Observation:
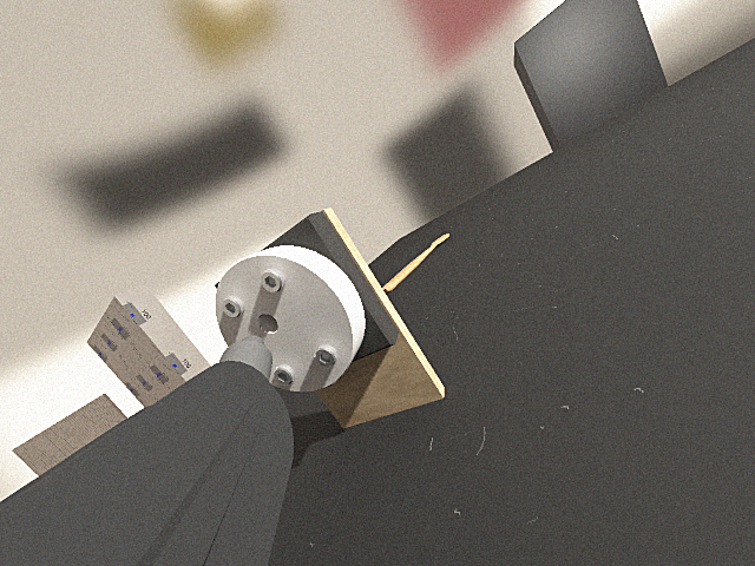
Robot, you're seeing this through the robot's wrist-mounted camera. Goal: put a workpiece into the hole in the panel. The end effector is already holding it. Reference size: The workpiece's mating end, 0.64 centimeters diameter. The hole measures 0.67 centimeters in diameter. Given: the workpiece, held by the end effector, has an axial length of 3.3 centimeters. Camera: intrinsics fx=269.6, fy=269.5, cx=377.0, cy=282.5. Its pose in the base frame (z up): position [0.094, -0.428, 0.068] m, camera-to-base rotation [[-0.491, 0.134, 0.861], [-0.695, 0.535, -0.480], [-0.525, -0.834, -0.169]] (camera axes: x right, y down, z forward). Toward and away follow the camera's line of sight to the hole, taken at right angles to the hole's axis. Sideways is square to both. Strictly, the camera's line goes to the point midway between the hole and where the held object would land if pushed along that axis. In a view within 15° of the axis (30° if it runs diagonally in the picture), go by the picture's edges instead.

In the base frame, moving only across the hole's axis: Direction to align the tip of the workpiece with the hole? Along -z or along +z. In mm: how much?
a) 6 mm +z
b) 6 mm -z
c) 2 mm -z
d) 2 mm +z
d

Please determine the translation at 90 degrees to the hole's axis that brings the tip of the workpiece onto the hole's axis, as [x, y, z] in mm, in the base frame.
[0.1, 0.0, 2.0]

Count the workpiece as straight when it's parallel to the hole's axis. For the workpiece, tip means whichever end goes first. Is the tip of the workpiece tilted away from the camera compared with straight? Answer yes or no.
yes

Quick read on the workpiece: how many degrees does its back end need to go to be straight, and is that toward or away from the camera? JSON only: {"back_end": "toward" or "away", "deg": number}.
{"back_end": "away", "deg": 23}

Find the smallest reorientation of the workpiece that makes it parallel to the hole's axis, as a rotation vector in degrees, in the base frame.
[12, 10, -24]

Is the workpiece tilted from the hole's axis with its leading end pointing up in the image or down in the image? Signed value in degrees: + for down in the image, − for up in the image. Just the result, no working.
-18

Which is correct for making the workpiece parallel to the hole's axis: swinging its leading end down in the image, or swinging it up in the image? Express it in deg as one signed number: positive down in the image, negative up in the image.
18

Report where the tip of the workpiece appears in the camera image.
[252, 344]

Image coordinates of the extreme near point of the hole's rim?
[274, 318]

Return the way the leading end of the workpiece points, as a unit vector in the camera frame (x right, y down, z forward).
[-0.25, -0.34, 0.91]

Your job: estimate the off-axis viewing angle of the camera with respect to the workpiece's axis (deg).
33 degrees

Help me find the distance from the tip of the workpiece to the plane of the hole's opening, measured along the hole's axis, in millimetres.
9 mm

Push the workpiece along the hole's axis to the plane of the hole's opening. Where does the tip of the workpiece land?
[271, 329]

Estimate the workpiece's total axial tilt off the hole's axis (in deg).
28 degrees
